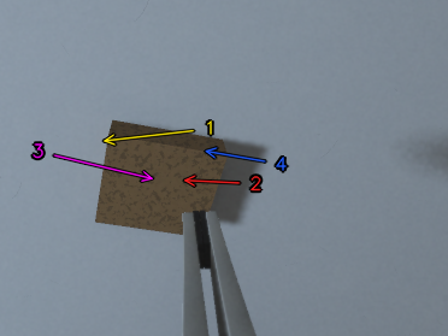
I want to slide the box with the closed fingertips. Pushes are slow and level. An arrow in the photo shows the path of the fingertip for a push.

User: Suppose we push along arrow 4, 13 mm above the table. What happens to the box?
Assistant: It slides, and turns counterclockwise by about 15° (seen from above).
